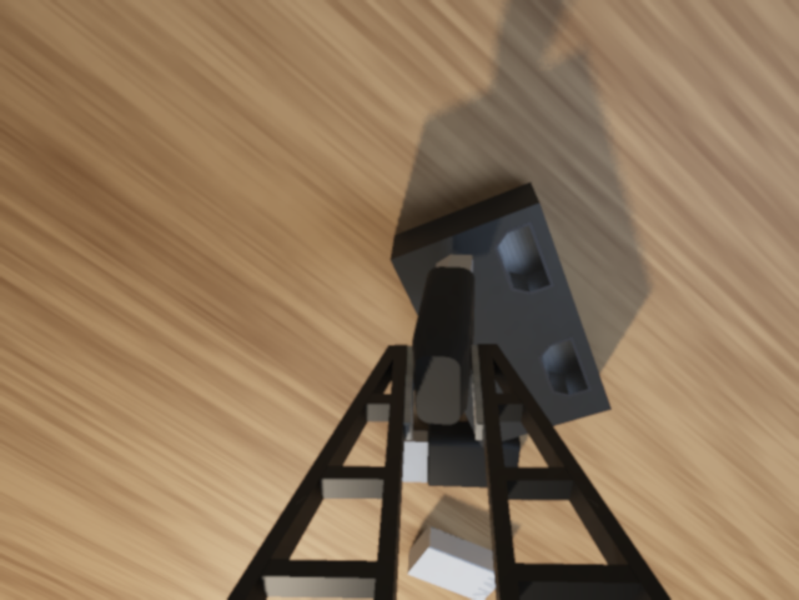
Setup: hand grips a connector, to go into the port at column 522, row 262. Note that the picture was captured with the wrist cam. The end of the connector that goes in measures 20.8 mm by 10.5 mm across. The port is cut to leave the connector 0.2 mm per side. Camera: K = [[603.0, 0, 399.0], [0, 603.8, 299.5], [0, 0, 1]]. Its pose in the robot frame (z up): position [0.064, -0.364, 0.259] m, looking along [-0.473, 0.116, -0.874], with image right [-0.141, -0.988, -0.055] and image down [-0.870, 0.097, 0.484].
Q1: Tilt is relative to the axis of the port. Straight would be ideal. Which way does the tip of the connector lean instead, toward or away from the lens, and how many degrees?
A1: Toward the lens, 3.6°
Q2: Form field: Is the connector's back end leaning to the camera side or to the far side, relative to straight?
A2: The back end leans 3.6° to the far side.
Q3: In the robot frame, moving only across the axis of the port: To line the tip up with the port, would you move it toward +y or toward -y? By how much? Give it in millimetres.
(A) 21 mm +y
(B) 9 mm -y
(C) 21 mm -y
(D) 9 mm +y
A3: C
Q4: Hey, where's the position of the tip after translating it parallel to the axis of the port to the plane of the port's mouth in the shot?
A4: (453, 272)
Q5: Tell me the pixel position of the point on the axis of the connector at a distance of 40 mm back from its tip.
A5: (440, 373)
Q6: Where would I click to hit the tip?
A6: (454, 285)
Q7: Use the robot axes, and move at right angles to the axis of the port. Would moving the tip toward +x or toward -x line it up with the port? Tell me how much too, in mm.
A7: +x, 1 mm
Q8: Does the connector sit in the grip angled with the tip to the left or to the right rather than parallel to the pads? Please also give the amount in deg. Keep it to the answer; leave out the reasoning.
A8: Right, 6.2 degrees
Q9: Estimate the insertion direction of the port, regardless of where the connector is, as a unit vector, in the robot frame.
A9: [0.00, 0.00, -1.00]
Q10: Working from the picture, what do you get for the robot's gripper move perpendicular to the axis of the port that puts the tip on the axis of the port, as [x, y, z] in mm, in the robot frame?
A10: [1.1, -21.0, 0.0]
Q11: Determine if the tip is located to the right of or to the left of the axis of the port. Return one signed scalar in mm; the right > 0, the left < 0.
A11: -21
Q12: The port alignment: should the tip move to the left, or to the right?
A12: Right
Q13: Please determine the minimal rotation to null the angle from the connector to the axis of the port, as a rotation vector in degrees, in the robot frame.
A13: [7, 4, 0]
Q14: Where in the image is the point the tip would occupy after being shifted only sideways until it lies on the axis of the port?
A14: (526, 274)
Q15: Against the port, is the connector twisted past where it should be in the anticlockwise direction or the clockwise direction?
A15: clockwise
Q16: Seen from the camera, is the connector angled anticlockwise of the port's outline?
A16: No
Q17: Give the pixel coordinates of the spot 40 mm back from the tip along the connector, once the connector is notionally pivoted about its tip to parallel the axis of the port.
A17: (458, 362)
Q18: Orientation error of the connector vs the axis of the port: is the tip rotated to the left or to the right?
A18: Right
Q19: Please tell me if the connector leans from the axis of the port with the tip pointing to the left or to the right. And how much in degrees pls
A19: Right, 6.9 degrees
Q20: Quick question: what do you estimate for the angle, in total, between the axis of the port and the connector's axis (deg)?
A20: 7.8 degrees
